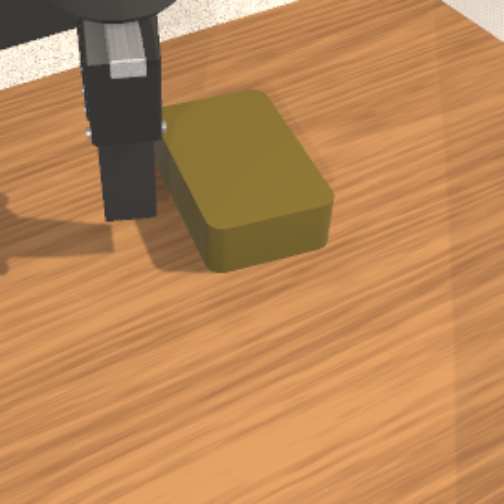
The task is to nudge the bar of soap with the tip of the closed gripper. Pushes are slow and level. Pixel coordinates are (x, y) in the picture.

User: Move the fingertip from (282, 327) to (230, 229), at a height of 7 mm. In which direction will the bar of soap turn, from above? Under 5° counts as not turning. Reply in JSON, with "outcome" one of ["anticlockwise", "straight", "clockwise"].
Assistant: {"outcome": "clockwise"}
